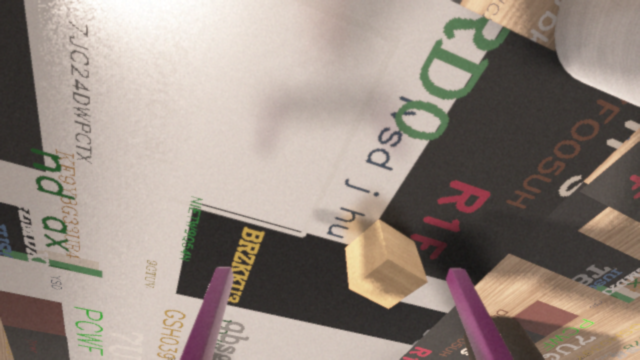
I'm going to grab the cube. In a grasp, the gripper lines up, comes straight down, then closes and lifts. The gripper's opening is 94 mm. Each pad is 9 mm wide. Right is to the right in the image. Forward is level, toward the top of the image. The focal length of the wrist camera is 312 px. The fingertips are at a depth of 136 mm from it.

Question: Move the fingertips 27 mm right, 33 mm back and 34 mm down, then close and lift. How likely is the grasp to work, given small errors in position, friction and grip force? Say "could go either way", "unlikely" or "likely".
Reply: could go either way

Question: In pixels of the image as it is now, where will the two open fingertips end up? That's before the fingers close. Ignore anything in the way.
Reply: [301, 262] and [462, 263]

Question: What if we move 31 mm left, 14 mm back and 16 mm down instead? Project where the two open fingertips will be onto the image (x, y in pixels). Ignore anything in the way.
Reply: [183, 265] and [369, 267]

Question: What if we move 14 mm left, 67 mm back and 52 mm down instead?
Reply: [245, 276] and [380, 277]

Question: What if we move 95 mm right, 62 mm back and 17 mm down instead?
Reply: [415, 319] and [574, 320]
